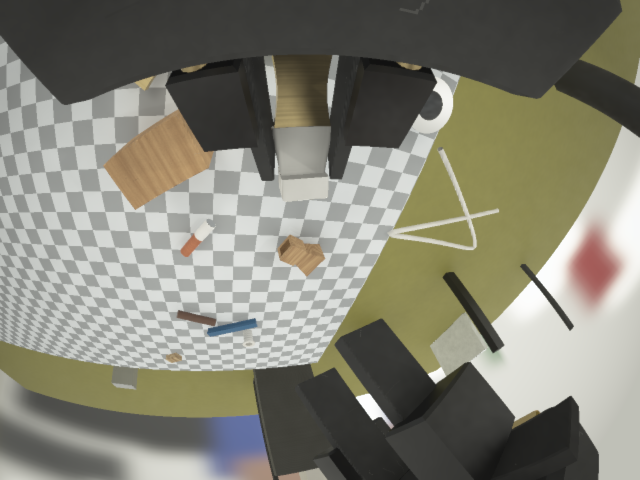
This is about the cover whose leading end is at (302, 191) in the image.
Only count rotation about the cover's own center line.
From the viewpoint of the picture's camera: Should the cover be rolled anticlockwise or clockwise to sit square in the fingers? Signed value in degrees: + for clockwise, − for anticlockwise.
10

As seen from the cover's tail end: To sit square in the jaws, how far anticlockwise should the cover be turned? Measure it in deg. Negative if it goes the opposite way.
-10

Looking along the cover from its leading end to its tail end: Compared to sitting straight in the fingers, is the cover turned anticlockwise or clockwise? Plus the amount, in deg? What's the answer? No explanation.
10 degrees clockwise

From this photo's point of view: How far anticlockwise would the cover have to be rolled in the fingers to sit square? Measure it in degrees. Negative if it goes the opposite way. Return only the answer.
-10
